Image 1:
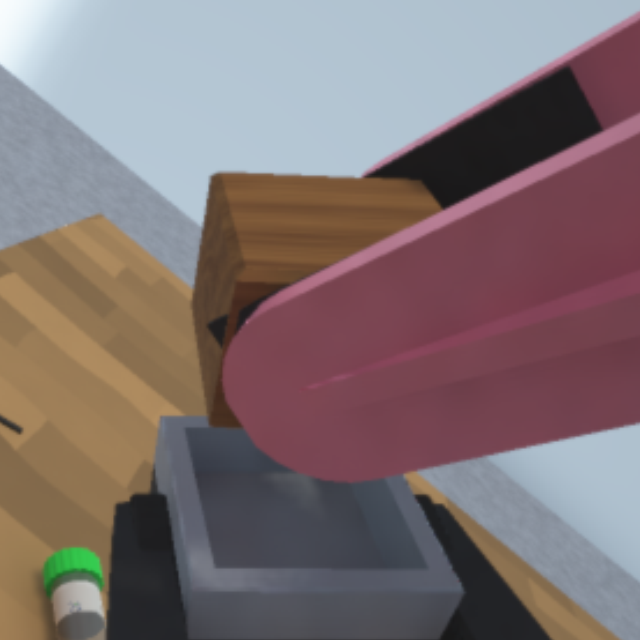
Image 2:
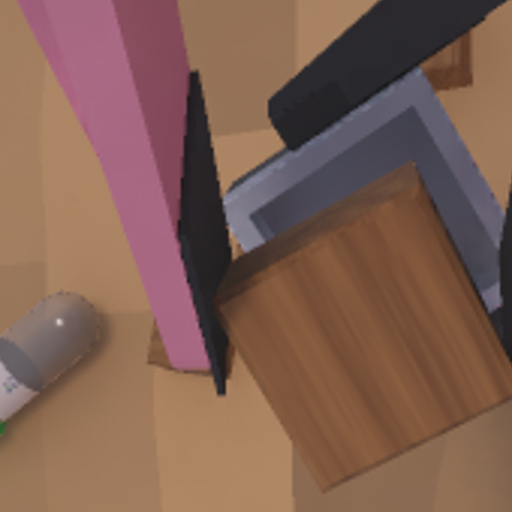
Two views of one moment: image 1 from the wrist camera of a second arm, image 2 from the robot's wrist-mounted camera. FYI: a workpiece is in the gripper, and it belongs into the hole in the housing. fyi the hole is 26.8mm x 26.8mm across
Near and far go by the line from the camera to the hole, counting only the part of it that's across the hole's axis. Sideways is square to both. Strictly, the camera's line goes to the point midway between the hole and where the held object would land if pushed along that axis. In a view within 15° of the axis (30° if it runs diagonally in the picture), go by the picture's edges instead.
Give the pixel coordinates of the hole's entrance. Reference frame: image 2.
(381, 245)

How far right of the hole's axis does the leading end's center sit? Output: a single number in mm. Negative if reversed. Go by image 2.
-1.8

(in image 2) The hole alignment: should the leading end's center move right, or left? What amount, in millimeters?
1.8 mm right

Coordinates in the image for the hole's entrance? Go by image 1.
(295, 491)

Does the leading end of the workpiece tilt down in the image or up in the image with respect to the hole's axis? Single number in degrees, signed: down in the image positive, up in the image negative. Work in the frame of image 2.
0

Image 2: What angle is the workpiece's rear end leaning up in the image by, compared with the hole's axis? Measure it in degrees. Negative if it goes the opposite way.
0

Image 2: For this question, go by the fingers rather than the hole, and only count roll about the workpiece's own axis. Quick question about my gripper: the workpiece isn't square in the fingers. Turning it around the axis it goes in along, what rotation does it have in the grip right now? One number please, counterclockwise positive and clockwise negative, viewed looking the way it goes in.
28°

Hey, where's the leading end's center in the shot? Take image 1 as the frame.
(301, 370)

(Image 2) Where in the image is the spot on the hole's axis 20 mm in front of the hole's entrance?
(383, 277)

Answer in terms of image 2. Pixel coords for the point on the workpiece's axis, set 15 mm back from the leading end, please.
(368, 336)

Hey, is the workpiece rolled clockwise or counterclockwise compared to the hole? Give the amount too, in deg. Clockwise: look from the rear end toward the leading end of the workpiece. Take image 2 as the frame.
4 deg clockwise

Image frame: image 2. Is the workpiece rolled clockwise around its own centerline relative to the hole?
yes

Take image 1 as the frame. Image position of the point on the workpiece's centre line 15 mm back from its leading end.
(329, 265)

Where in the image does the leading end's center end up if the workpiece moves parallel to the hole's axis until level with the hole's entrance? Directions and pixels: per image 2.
(367, 271)

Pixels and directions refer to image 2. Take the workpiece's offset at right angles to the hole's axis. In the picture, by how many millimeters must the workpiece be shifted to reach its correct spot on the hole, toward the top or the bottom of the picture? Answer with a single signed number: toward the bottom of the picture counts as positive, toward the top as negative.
-3.7 mm

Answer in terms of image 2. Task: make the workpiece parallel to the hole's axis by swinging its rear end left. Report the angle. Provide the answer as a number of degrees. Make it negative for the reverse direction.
0

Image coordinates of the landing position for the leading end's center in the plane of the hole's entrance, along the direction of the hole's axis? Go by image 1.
(273, 473)

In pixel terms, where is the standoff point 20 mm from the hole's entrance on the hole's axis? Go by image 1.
(329, 376)

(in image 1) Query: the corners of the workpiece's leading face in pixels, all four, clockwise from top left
(197, 314), (373, 323), (428, 438), (215, 427)

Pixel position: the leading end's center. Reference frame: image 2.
(368, 303)
